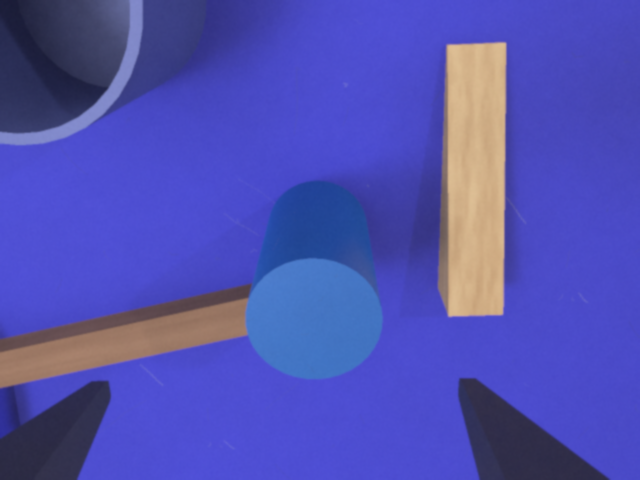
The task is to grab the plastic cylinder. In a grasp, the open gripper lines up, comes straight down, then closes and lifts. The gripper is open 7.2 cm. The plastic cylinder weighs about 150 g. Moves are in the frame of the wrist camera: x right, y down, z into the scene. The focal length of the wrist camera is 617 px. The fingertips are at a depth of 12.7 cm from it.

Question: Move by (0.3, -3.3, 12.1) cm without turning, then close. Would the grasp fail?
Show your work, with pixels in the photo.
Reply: Open fingertips: (220, 233) and (398, 231)
Their height above the table: 5.0 cm
Way in: clear.
The fingers overlap it by 4.2 cm from their tips.
Width at the pads: 4.3 cm
Once gripped, the pads press on it about 25° from head-on.
Weight: about 150 g
Center of mass: (316, 267), 1.7 cm horizontally from the middle of where it's gripped
The pads can hold that.
Answer: No.

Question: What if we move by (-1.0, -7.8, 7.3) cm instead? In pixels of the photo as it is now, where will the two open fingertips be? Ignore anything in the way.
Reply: (153, 94) and (375, 91)

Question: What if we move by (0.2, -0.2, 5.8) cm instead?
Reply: (180, 334) and (420, 332)

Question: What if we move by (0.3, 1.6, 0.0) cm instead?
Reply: (122, 467) and (470, 465)
